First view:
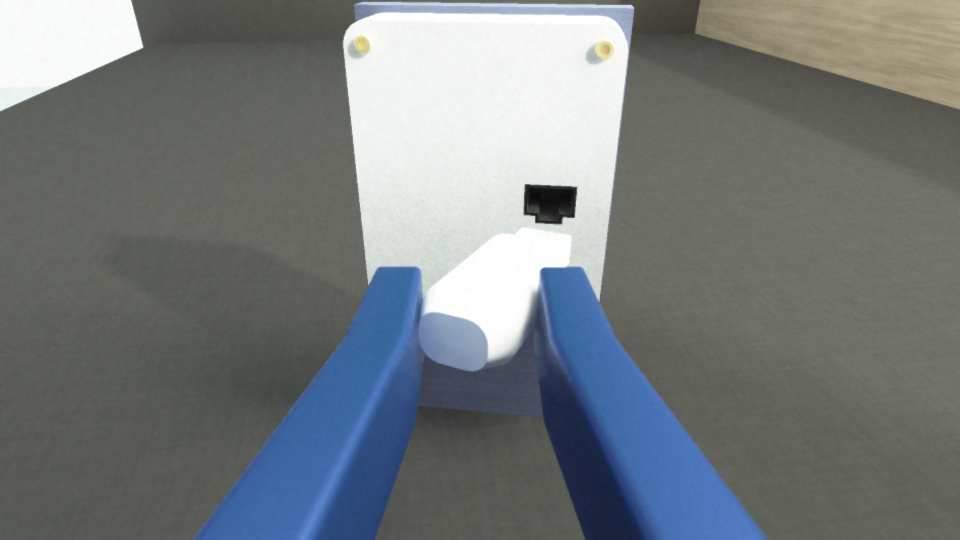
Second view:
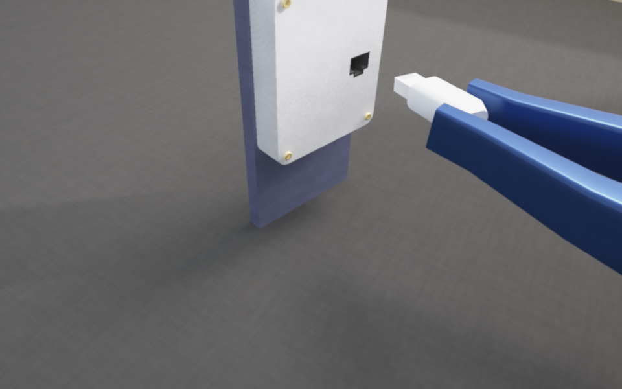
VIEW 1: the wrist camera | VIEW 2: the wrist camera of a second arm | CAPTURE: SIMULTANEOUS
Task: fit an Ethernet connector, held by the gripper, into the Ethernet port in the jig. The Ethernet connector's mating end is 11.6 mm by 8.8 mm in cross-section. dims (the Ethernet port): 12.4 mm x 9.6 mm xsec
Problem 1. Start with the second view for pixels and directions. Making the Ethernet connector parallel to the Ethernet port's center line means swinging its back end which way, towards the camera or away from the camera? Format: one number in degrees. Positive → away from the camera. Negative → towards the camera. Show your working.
Leading end at (404, 81)
20 mm back along its center line: (430, 97)
If it were straight, that would be at (438, 97)
The difference has a component of 5.9 px towards the camera
At about 1.02 px/mm, that's 5.9 / 1.02 = 5.8 mm
Its back end leans asin(5.8 / 20) = 17° that way, so its leading end points away from the camera
Answer: 17
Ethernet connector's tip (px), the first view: (546, 244)
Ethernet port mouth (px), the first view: (549, 201)
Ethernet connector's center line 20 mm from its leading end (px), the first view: (515, 276)
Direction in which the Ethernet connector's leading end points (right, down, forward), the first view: [0.41, -0.36, 0.84]
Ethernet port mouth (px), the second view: (359, 63)
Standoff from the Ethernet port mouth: 28.9 mm
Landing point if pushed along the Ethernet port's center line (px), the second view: (359, 61)
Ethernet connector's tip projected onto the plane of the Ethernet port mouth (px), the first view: (550, 198)
